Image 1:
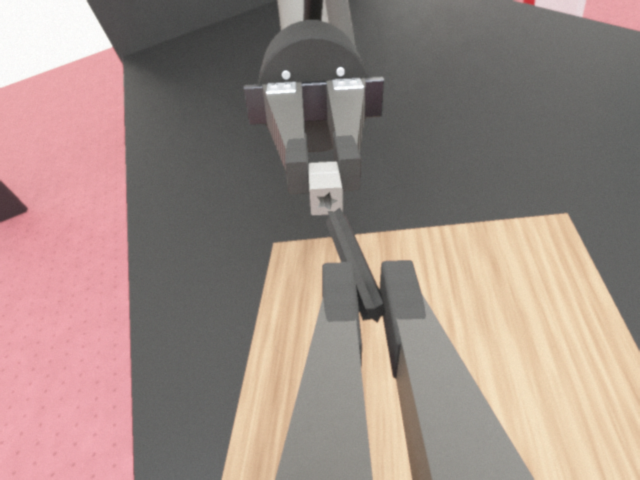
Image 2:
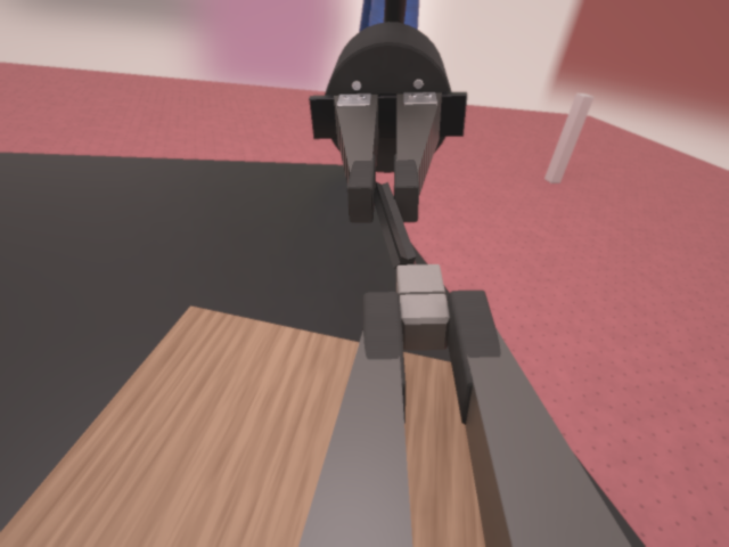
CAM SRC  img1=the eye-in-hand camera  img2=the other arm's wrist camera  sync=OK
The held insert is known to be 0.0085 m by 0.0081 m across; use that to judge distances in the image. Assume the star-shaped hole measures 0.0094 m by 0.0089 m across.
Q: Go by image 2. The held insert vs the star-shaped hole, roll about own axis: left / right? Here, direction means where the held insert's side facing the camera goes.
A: left
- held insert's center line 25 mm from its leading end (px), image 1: (351, 255)
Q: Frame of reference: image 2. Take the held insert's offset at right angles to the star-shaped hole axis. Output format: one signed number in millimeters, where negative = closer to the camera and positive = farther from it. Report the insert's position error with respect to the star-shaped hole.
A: 1
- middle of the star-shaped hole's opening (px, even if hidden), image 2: (417, 281)
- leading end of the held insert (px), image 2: (406, 265)
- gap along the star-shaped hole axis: 10 mm
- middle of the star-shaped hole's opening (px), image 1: (326, 201)
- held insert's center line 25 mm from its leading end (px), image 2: (392, 224)
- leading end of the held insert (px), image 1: (335, 216)
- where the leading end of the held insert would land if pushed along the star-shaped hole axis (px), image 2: (408, 283)
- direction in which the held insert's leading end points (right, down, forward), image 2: [0.13, 0.62, -0.77]
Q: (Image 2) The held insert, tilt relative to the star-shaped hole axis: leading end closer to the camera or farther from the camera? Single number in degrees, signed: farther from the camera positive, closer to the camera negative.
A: 1
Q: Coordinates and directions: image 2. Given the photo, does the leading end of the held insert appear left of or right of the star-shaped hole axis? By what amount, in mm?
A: 3 mm left
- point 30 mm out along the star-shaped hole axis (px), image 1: (331, 246)
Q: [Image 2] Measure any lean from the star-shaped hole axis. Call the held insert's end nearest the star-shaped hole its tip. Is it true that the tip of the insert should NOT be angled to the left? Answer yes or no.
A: no
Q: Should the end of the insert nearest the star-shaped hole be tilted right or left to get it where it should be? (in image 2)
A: left
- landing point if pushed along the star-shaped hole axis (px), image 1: (333, 203)
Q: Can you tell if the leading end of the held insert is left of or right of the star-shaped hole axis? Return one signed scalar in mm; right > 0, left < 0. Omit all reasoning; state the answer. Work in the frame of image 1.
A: 3
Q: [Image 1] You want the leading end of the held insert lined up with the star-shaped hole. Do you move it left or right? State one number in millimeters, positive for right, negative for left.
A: -3
